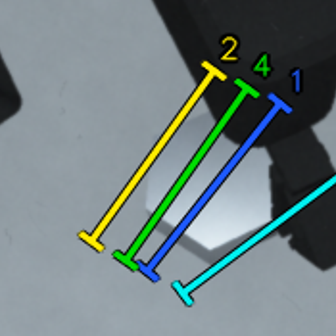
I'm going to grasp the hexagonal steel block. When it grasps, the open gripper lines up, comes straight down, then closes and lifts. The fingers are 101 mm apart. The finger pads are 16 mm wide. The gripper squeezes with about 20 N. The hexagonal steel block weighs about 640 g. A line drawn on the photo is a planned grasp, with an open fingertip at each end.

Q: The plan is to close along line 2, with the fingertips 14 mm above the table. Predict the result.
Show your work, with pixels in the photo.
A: Open fingertips: [91, 241] and [214, 70]
Way in: clear.
The fingers overlap it by 14 mm from their tips.
They meet a corner or a slope.
That's too steep for friction to hold.
Answer: It slips out as the fingers close.
